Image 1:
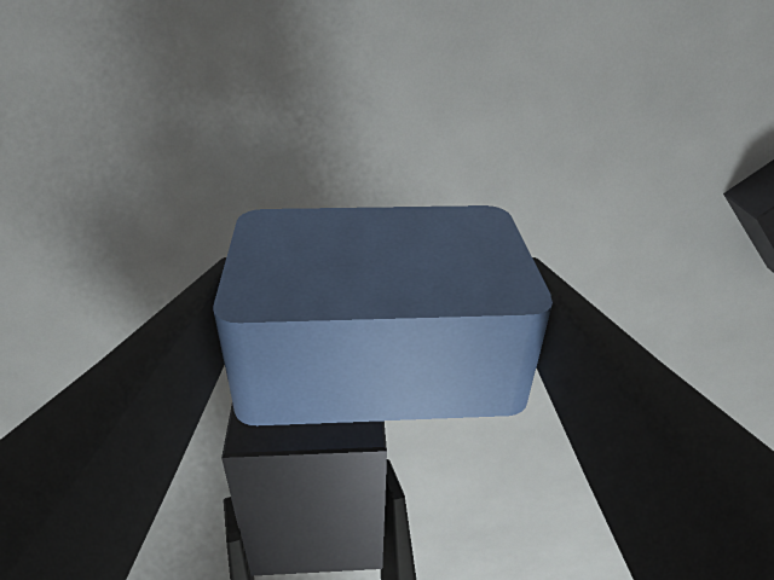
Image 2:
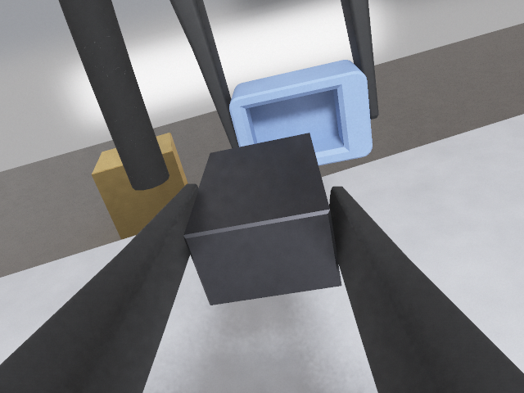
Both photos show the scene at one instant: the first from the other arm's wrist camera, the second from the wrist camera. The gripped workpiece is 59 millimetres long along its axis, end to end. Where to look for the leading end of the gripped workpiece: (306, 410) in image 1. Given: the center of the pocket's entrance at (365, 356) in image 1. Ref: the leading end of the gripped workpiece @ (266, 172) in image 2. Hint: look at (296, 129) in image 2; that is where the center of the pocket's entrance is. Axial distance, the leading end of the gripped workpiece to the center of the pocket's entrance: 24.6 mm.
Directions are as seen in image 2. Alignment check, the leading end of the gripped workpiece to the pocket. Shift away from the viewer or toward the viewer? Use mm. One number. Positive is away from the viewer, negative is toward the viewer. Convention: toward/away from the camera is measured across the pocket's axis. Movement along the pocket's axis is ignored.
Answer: -8.2
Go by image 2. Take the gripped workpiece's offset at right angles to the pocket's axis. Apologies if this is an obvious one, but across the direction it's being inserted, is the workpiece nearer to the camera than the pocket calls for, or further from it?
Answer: further
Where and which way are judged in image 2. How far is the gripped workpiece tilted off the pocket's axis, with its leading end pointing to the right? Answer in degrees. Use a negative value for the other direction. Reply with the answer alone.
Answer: 0
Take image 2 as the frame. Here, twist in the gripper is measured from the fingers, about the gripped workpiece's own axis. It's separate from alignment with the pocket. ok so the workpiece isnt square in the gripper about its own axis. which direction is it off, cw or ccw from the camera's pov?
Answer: ccw
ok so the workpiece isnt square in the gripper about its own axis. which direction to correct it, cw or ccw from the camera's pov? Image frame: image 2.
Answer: cw
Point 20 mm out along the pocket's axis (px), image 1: (365, 415)
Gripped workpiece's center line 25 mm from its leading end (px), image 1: (312, 469)
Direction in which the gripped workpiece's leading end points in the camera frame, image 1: [0.02, -0.79, -0.61]
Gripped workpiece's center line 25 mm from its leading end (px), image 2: (265, 202)
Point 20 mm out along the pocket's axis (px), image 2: (299, 146)
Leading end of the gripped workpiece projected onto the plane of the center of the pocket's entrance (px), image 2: (266, 149)
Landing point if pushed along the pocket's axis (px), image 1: (300, 340)
